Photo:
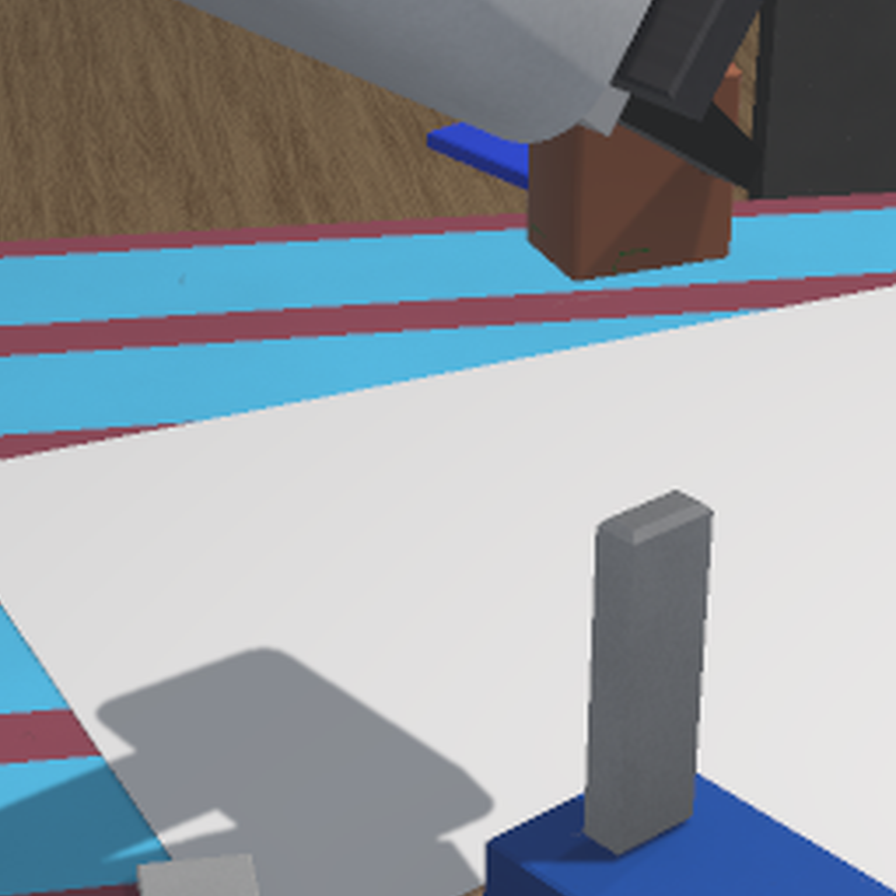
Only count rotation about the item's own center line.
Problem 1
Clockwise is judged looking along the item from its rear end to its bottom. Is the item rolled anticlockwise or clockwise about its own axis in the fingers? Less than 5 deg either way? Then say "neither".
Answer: Clockwise
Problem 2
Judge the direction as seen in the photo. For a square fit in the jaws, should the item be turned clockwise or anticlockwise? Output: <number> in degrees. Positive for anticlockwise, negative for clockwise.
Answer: +18
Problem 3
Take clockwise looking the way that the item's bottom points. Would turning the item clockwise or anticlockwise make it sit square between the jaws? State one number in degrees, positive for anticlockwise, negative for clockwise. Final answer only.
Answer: +18
